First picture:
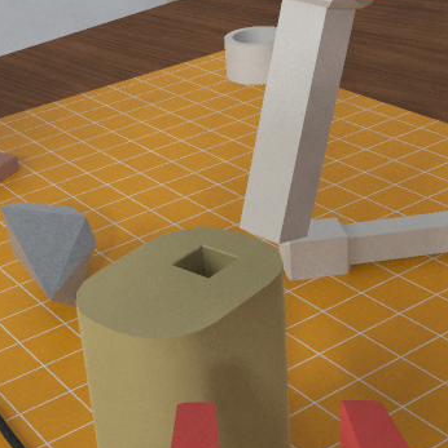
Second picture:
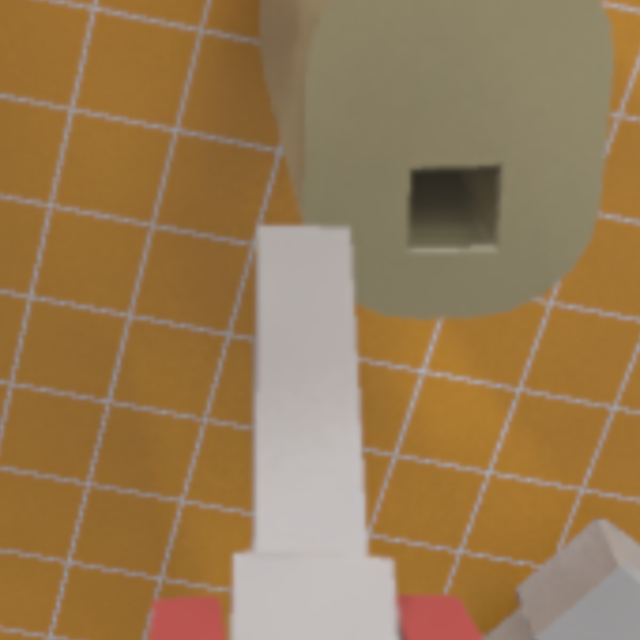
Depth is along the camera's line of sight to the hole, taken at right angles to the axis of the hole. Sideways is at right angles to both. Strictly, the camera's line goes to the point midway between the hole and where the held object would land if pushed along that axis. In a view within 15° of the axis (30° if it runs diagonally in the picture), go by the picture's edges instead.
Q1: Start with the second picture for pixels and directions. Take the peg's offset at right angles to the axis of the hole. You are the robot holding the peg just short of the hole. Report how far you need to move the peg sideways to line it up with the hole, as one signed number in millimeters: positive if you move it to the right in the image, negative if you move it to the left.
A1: +14 mm
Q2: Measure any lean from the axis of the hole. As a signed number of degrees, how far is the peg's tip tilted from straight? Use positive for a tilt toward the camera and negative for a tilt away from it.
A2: +13°
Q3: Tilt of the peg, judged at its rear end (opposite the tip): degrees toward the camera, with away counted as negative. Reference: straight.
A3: -13°
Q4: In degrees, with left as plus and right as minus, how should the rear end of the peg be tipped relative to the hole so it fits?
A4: -9°
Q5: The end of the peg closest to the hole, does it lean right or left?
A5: It leans right.
